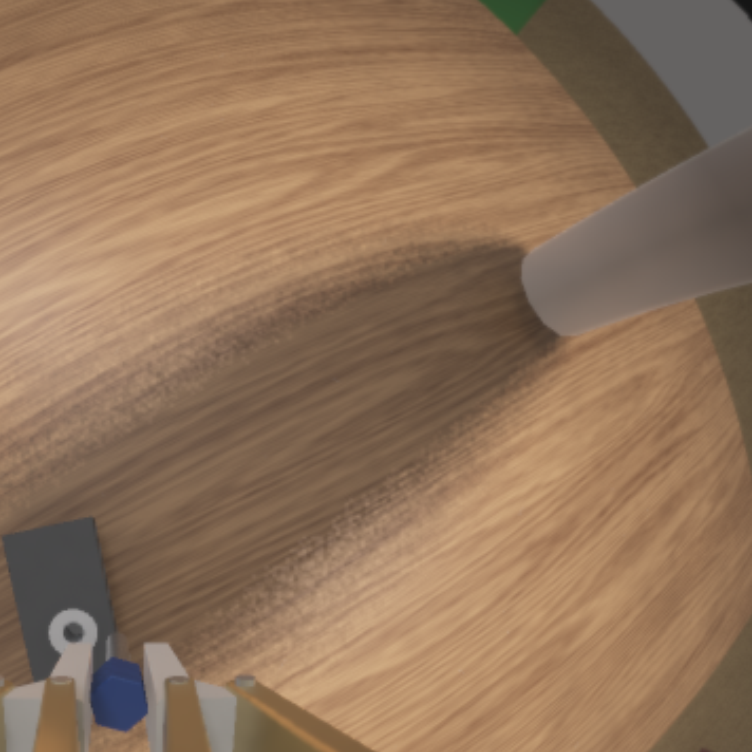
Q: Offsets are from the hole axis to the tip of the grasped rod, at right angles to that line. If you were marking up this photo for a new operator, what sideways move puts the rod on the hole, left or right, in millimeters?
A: Left, 19.1 mm

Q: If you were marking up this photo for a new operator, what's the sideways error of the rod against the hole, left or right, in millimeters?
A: Right, 19.1 mm

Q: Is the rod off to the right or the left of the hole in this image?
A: The right

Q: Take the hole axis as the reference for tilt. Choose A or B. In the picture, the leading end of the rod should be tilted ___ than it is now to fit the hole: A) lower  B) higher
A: A

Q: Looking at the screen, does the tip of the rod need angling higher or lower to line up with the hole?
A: Lower
